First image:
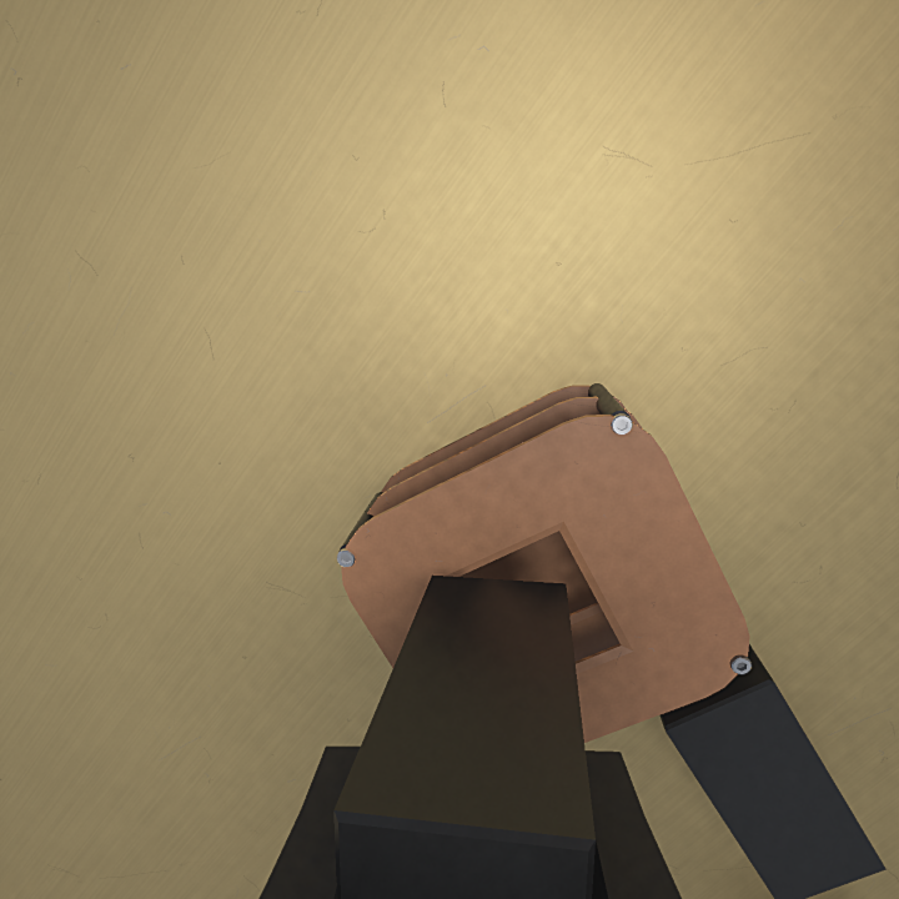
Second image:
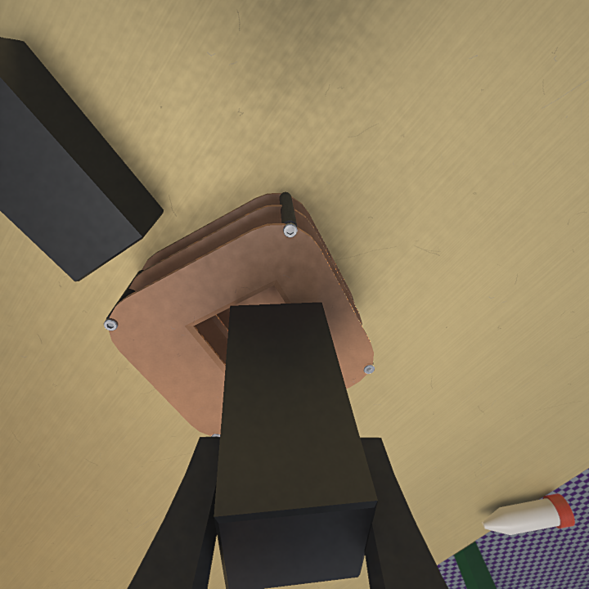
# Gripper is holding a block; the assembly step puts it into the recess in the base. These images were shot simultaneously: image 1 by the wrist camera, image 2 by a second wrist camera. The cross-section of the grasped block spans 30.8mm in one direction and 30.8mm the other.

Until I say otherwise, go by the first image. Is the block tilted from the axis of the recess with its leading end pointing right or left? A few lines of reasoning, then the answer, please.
Leading end at (496, 639)
50 mm back along its center line: (475, 808)
If it were straight, that would be at (488, 827)
The difference has a component of 12.4 px left
At about 6.52 px/mm, that's 12.4 / 6.52 = 1.9 mm
Its tail end leans asin(1.9 / 50) = 2° that way, so its leading end points right
Answer: Right

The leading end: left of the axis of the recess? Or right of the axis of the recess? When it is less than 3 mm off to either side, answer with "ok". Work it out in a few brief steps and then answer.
Leading end at (496, 639), recess at (527, 618)
Gap along the axis ≈ 3.5 mm
Pushed straight in, it lands at (497, 630)
Its miss has a component of 30.5 px left
Scale that way ≈ 4.18 px/mm
Offset = 30.5 / 4.18 = 7.3 mm
Answer: Left

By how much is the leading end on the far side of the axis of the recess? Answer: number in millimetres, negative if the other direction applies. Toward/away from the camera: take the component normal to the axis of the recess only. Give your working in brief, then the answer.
The first image: leading end at (496, 639), recess at (527, 618)
The second image: leading end at (276, 338), recess at (256, 341)
Let g be the gap along the axis, d the offset away from the first image's camera, and s the offset to the right in the first image
s ≈ -7.3 mm
In the first image it looks 4.4 mm out along the axis: 0.53 g + 0.85 d + 0.04 s = 4.4
In the second image it looks -1.2 mm out along the axis: 0.58 g - 0.81 d + 0.07 s = -1.2
Solving: g = 3.5 mm, d = 3.3 mm
Answer: +3.3

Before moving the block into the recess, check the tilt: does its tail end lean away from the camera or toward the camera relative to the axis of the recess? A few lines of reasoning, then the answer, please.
Leading end at (496, 639)
50 mm back along its center line: (475, 808)
If it were straight, that would be at (488, 827)
The difference has a component of 17.8 px toward the camera
At about 5.23 px/mm, that's 17.8 / 5.23 = 3.4 mm
Its tail end leans asin(3.4 / 50) = 4° that way, so its leading end points away from the camera
Answer: Toward

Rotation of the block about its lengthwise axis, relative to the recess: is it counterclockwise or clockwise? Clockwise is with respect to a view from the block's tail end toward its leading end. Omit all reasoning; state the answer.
Clockwise

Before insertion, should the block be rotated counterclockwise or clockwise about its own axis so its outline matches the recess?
Counterclockwise

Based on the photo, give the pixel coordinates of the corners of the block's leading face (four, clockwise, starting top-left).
(436, 577), (562, 585), (556, 699), (435, 689)

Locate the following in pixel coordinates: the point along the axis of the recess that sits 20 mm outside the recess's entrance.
(530, 672)

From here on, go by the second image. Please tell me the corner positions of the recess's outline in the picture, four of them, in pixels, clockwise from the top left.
(192, 327), (274, 286), (317, 353), (242, 388)

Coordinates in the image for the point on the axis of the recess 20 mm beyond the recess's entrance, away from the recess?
(255, 377)

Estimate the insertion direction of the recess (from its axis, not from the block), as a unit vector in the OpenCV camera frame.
[-0.08, -0.47, 0.88]

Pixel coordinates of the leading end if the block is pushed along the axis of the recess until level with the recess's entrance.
(276, 332)
